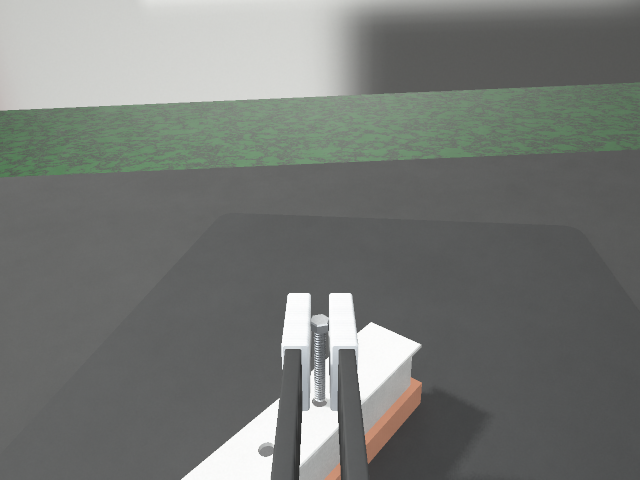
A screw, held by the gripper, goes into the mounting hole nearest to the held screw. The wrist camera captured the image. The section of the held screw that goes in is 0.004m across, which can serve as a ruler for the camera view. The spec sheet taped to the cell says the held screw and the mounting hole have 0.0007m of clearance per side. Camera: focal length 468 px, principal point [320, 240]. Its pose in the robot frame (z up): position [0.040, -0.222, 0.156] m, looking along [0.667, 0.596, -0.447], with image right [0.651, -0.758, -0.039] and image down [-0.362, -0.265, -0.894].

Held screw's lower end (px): [319, 398]
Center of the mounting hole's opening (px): [319, 401]
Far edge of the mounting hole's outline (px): [319, 395]
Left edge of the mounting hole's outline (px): [311, 401]
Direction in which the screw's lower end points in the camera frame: [0.00, 0.91, 0.42]
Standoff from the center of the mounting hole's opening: 2 mm
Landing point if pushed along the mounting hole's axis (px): [319, 401]
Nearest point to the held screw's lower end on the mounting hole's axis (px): [319, 397]
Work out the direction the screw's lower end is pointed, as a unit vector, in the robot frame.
[-0.05, 0.01, -1.00]
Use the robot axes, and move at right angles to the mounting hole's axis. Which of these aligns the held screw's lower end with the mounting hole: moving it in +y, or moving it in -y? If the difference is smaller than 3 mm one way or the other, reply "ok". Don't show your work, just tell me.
ok
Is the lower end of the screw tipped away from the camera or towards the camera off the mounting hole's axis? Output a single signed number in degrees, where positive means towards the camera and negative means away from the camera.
1
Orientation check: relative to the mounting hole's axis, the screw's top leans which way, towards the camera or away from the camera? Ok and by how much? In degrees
Away, 1 degree
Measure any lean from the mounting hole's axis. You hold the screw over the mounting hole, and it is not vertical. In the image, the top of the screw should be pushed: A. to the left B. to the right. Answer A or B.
A
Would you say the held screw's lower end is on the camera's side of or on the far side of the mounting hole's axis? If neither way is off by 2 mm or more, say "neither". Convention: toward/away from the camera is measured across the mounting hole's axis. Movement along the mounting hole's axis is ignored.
neither
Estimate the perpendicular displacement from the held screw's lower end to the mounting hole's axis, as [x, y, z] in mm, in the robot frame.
[0.1, 0.1, 0.0]
